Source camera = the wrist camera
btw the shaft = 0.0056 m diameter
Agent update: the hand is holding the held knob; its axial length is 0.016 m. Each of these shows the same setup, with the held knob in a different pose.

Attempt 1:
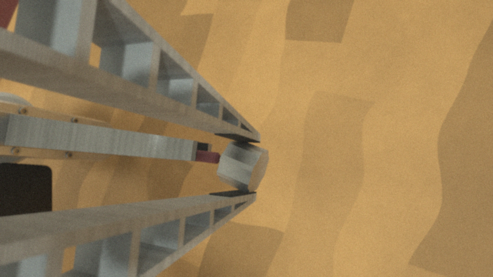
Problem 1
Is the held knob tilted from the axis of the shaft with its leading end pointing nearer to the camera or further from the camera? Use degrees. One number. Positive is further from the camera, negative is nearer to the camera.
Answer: 3

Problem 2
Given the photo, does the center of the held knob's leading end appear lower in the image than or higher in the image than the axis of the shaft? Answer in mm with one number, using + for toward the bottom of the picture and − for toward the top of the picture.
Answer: 0.1

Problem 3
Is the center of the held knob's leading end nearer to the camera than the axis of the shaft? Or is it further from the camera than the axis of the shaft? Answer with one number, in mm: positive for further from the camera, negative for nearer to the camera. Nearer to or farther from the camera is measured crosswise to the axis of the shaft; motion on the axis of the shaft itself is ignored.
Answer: 0.0

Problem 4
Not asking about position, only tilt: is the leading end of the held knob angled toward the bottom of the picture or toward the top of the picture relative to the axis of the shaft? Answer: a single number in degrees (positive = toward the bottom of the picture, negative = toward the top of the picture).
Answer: -14

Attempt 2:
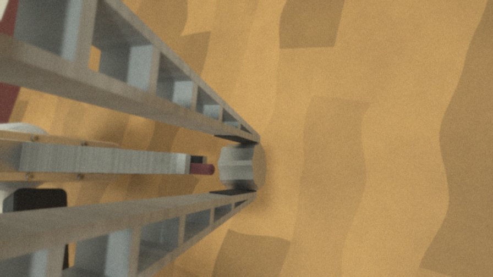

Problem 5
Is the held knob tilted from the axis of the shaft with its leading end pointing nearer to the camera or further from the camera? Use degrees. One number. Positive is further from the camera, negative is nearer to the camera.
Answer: -1

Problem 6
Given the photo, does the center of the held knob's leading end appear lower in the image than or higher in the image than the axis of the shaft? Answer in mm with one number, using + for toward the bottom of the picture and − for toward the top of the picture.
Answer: -1.9

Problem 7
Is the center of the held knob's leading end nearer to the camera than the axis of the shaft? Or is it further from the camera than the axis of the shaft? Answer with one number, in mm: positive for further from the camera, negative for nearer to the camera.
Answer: -1.2

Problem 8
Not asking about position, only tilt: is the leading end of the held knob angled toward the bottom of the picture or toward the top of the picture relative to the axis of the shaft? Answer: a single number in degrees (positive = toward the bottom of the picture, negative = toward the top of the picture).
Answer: 4

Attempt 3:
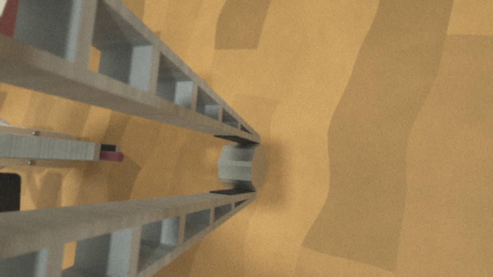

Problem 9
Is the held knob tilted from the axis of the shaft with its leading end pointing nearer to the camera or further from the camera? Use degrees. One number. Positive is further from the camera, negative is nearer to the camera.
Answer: 0

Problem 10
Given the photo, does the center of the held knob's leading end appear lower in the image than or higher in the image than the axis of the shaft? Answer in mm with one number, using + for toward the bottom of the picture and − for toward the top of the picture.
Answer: 0.0

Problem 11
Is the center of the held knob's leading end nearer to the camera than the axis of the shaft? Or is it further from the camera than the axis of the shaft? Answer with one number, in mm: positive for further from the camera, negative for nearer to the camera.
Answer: 0.0

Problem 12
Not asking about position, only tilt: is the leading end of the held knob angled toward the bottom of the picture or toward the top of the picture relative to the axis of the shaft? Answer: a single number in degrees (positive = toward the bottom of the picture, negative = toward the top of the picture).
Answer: 0

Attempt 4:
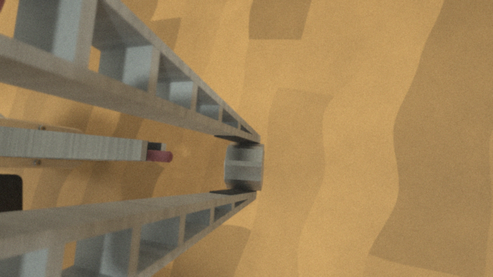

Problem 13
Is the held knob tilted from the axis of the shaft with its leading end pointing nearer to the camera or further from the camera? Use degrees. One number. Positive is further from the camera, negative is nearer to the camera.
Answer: -11

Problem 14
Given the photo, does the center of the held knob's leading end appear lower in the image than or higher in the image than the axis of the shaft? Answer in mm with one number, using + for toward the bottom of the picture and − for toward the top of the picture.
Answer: 1.9

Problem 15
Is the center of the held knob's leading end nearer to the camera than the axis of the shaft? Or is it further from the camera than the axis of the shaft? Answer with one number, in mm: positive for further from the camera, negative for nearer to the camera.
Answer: 4.0

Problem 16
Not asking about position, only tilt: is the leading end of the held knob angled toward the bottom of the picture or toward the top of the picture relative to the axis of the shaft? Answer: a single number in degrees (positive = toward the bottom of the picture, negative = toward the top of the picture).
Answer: 1

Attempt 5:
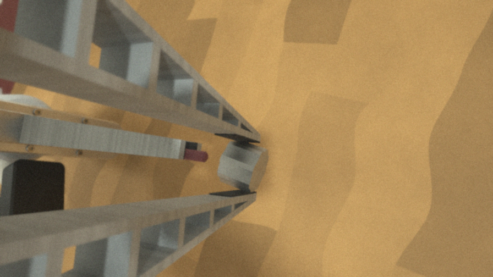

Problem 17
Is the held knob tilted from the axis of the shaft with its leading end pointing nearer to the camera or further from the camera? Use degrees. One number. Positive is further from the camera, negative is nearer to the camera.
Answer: -3

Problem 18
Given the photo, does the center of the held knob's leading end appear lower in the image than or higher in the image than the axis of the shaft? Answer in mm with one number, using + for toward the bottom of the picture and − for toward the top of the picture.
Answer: -0.1

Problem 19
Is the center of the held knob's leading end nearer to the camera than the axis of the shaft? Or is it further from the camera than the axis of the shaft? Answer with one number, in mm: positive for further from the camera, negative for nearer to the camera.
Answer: -4.1

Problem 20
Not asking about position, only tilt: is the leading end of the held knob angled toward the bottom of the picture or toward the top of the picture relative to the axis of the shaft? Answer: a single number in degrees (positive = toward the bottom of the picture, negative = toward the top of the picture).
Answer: -12

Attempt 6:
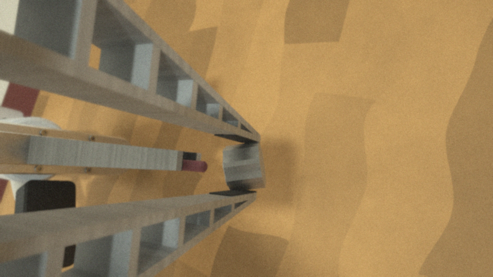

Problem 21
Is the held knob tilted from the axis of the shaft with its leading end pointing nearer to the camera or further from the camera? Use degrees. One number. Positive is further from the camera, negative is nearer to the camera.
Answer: -16

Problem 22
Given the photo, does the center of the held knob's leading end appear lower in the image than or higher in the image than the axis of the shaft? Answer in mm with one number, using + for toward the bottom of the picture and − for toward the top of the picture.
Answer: 0.0

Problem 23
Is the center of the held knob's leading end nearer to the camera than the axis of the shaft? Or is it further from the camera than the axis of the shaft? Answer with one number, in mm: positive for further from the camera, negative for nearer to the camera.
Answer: -0.1

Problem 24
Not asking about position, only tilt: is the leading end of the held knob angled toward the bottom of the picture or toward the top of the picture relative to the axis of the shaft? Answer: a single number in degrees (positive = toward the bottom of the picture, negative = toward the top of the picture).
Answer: 12

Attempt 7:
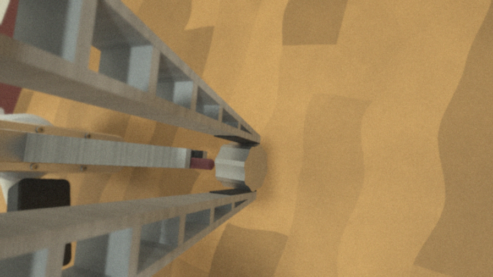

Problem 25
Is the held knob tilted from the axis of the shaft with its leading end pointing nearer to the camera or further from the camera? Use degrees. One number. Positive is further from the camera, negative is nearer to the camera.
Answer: 10

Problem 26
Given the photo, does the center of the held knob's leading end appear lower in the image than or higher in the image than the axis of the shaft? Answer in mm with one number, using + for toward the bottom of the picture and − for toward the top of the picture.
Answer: -0.9

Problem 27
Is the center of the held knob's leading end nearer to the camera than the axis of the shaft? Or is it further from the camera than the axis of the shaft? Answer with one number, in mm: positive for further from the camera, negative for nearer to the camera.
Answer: -1.2

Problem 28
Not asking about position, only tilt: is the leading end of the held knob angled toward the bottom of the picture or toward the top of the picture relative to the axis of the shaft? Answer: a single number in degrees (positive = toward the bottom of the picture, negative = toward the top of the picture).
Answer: -3

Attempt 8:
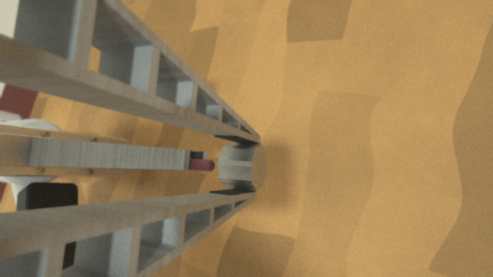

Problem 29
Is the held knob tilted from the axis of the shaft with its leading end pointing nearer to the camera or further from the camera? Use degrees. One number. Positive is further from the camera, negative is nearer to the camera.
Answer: -3

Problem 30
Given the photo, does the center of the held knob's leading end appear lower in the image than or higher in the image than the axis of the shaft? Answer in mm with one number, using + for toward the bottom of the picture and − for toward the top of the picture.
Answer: -0.8

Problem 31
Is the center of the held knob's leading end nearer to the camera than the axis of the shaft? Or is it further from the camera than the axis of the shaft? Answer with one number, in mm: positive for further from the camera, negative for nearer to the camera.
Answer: 1.4

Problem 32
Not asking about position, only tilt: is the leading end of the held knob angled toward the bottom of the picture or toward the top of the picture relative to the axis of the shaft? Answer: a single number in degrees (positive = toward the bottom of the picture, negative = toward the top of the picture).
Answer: -1
